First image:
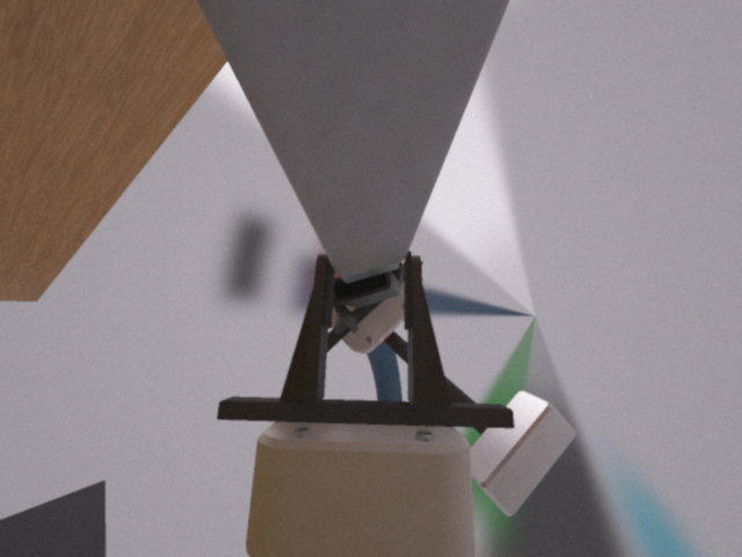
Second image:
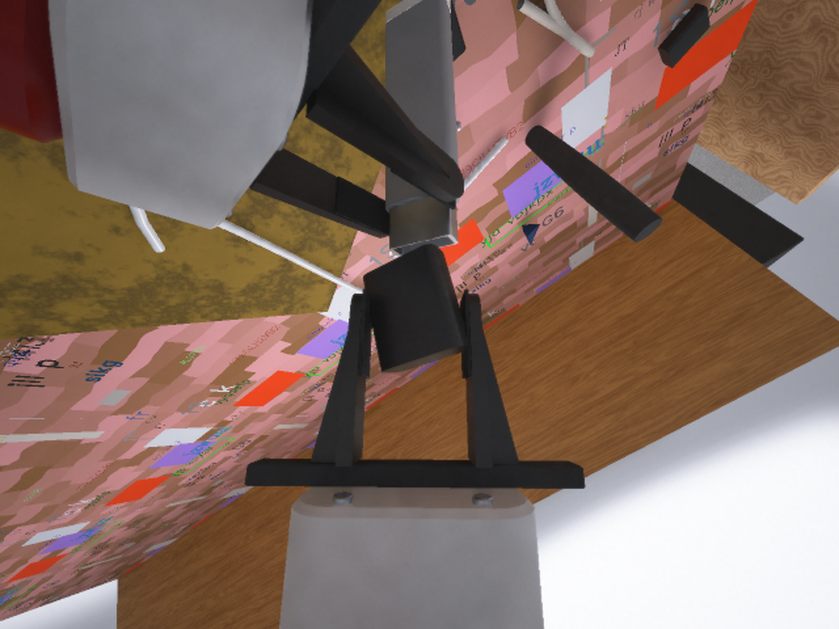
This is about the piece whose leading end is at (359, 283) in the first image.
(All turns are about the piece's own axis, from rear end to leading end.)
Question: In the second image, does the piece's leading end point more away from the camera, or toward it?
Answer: Away
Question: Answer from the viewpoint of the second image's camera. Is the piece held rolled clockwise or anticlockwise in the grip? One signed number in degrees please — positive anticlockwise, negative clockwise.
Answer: 28.5
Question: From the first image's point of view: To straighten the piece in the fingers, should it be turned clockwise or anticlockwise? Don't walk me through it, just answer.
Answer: Anticlockwise
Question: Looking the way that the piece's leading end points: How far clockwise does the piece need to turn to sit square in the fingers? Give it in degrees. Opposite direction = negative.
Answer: 28.5
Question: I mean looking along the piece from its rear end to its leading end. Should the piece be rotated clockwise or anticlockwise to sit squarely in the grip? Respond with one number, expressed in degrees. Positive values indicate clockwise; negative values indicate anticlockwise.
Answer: 28.5
